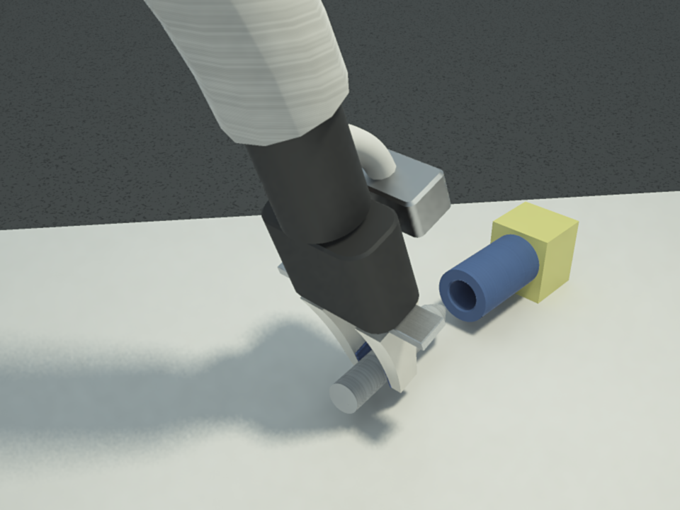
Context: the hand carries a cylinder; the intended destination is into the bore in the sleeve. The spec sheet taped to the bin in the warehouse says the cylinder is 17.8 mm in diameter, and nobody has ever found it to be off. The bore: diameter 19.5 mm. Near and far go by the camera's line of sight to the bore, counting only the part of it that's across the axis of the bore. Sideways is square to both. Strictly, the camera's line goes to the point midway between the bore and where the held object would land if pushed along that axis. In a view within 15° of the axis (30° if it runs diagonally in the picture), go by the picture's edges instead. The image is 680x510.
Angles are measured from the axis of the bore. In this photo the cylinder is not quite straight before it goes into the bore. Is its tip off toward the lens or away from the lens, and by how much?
Away from the lens, 4°
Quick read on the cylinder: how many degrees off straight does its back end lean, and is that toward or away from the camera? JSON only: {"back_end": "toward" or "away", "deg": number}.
{"back_end": "toward", "deg": 4}
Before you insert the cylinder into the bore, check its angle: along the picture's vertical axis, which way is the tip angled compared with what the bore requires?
Up
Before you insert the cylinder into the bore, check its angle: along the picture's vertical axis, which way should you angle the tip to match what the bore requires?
Down
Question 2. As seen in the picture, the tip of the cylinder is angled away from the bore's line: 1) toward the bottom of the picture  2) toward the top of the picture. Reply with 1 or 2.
2
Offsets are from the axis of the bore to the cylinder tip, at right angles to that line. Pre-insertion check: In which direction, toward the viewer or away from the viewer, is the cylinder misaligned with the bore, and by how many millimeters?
Away from the viewer, 7.6 mm
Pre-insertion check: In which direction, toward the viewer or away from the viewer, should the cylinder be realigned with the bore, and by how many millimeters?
Toward the viewer, 7.6 mm
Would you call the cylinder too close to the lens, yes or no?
No
